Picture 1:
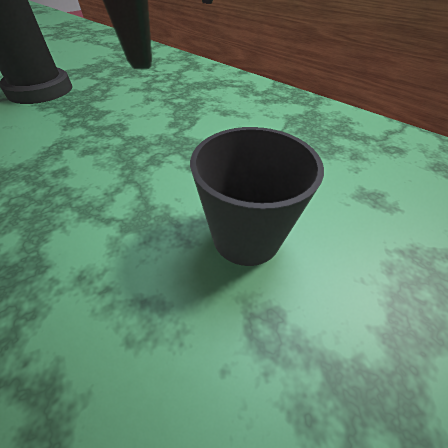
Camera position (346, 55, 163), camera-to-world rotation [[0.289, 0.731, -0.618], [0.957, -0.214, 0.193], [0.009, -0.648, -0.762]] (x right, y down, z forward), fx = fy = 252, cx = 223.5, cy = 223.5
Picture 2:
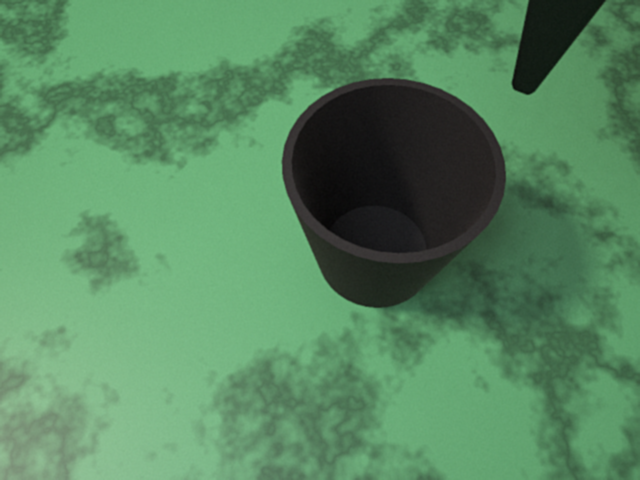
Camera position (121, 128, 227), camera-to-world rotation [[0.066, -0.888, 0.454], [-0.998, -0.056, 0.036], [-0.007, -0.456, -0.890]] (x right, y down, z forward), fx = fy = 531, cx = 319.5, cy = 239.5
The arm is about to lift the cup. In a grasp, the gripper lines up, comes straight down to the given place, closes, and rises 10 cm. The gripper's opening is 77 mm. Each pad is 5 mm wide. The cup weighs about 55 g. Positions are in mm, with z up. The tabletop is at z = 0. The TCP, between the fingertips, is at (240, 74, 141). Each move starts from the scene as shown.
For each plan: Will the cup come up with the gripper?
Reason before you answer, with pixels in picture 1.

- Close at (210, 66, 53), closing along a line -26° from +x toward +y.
Open fingertips: (161, 222) and (192, 147)
Their height above the table: 53 mm
Way in: clear.
Between the pads: nothing. They close 8 mm to the side of it.
Answer: No

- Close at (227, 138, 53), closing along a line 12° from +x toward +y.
Open fingertips: (257, 147) and (328, 211)
Their height above the table: 53 mm
Way in: clear.
The fingers overlap it by 21 mm from their tips.
They meet a corner or a slope.
That's too steep for friction to hold.
Answer: No
